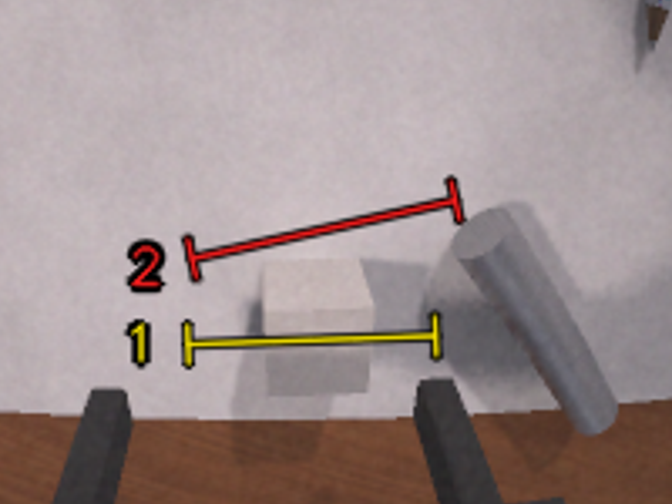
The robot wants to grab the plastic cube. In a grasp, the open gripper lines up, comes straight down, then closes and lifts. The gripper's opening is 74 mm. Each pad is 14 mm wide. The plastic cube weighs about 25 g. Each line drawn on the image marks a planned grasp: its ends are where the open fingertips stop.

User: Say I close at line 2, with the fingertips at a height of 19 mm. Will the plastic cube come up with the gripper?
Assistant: No.
